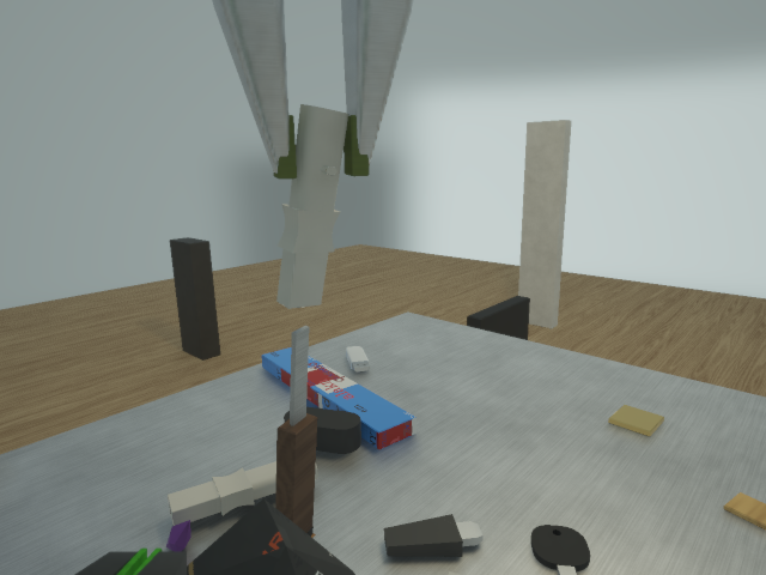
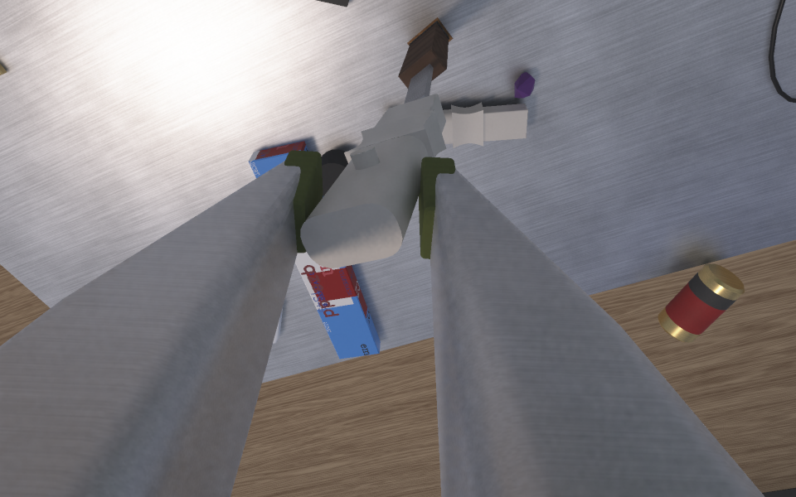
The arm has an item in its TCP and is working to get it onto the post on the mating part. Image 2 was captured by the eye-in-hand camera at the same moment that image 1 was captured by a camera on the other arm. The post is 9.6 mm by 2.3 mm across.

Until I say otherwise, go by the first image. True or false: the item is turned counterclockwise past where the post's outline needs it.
False
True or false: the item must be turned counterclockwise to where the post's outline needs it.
True
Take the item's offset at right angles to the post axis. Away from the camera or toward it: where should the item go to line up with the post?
Away from it
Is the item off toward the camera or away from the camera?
toward the camera
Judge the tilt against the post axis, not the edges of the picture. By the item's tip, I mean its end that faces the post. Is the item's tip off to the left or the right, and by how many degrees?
The left, 6°
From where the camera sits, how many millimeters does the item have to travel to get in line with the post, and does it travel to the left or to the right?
1.0 mm, to the right
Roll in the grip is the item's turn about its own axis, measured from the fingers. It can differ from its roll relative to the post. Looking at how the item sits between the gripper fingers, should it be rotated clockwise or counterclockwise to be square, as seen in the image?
Clockwise
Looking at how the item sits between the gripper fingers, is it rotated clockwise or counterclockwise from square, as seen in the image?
Counterclockwise
